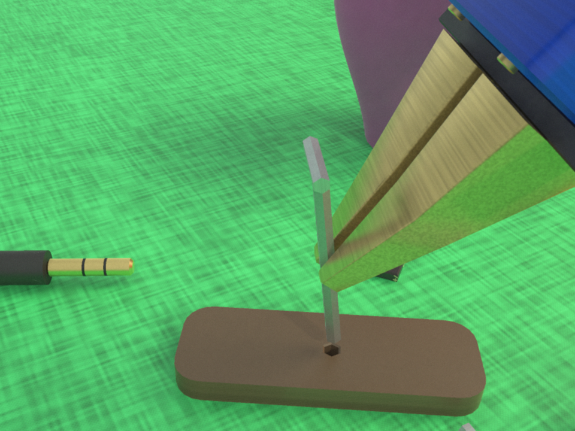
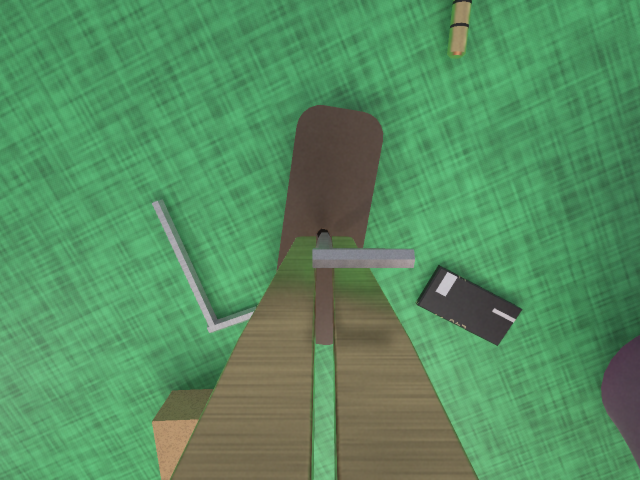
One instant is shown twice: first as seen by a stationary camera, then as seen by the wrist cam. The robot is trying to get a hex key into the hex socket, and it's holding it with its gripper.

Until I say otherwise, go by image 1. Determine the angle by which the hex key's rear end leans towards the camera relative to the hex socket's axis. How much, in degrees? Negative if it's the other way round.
2

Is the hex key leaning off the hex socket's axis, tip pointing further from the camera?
yes

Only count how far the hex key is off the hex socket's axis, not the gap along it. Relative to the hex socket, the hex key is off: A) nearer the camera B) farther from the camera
B

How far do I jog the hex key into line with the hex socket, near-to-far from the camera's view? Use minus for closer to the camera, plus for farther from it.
-1 mm

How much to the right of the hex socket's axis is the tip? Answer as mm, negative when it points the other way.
0

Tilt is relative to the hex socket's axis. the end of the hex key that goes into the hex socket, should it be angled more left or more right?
left

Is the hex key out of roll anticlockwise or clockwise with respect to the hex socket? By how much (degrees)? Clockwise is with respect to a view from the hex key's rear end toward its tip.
9° anticlockwise

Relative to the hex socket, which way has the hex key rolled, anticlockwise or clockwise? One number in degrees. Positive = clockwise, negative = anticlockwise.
-9
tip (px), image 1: (333, 338)
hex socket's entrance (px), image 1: (331, 349)
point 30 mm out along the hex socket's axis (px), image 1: (338, 273)
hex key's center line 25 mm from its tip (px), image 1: (328, 275)
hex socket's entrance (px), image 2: (323, 234)
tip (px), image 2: (324, 238)
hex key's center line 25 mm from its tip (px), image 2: (324, 244)
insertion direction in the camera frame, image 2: [0.00, -0.21, 0.98]
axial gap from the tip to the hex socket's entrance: 4 mm
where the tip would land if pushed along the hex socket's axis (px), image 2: (324, 236)
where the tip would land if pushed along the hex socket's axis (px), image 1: (332, 347)

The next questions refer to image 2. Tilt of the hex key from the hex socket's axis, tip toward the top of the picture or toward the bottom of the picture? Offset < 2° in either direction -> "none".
down

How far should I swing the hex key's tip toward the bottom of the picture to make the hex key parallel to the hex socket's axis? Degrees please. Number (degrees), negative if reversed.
-7
